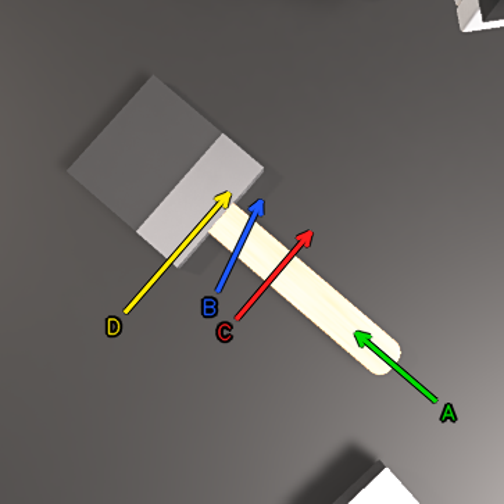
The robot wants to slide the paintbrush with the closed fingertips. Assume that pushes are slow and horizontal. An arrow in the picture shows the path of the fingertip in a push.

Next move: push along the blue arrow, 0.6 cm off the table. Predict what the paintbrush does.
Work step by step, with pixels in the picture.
The push goes from (218, 290) to (260, 201).
In the picture, it goes mostly up.
The center of mass is at (213, 211).
The push's line passes right of the center of mass.
Pushing up, right of the center of mass, turns it counterclockwise.
Answer: It slides, and turns counterclockwise by about 30° (seen from above).
